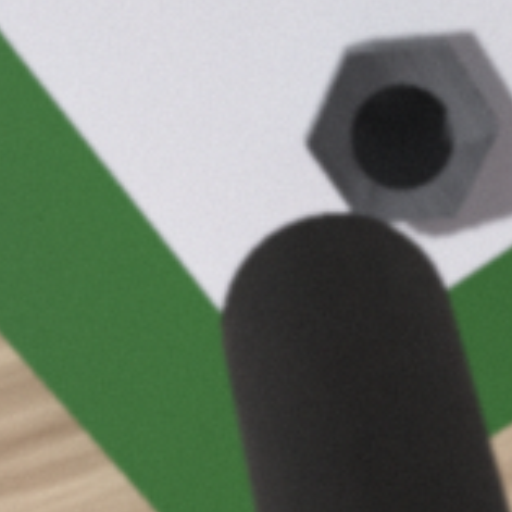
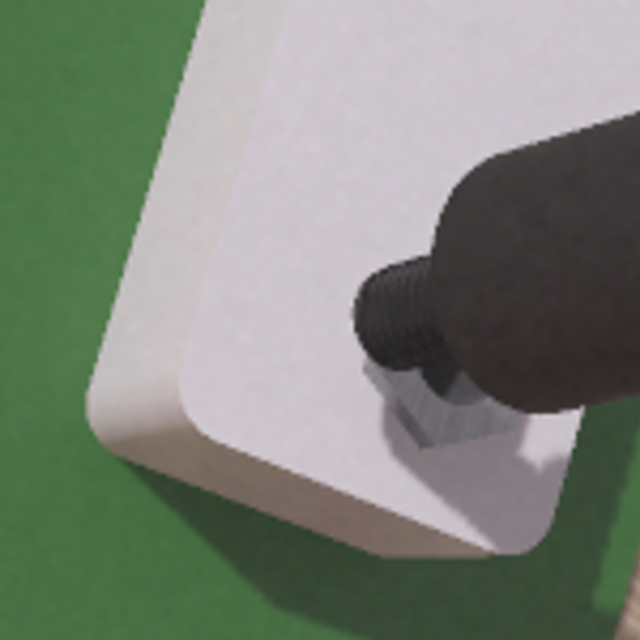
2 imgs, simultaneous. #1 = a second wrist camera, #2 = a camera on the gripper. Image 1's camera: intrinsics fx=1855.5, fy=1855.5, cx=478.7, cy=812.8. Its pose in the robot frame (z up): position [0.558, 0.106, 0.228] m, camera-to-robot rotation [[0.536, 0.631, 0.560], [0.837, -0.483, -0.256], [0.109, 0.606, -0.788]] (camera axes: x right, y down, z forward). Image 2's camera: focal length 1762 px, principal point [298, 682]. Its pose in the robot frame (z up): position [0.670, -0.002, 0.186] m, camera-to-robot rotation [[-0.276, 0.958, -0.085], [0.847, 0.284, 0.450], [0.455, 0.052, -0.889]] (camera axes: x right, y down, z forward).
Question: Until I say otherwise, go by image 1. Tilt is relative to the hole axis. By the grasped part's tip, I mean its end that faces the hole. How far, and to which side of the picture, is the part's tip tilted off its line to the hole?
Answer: 2° to the left

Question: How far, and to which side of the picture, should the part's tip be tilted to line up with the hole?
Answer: 2° to the right

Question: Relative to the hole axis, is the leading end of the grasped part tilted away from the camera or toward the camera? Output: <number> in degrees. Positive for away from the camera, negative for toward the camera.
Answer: 4

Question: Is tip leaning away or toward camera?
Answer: away

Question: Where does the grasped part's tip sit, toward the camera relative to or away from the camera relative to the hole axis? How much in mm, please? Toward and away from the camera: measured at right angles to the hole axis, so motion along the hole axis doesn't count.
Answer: away, 8 mm

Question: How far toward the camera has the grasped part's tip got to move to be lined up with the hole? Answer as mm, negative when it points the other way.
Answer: 8
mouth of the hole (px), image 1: [402, 138]
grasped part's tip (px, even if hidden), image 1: [321, 263]
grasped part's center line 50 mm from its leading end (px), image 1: [366, 446]
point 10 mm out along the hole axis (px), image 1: [410, 170]
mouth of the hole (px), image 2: [462, 351]
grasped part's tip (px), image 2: [393, 319]
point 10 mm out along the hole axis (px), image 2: [517, 339]
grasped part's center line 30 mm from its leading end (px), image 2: [609, 264]
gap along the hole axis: 9 mm
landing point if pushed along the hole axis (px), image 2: [347, 331]
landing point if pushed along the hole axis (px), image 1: [318, 231]

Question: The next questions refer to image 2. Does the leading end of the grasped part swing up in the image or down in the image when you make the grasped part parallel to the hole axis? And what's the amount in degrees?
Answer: 0 degrees

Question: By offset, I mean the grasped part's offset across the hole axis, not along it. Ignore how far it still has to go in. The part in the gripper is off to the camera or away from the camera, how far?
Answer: To the camera, 13 mm.

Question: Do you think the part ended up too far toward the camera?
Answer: Yes
